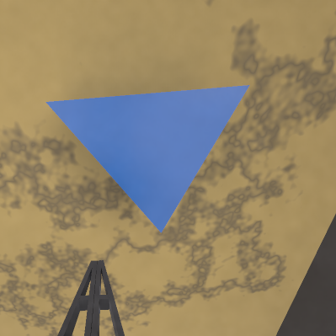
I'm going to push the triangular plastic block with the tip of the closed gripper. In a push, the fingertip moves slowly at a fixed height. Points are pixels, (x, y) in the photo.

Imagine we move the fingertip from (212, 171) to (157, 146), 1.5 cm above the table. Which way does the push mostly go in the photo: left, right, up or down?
left

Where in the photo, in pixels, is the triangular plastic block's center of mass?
(144, 141)

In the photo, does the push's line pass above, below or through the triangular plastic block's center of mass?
Through it

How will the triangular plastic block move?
It slides along with almost no turn.
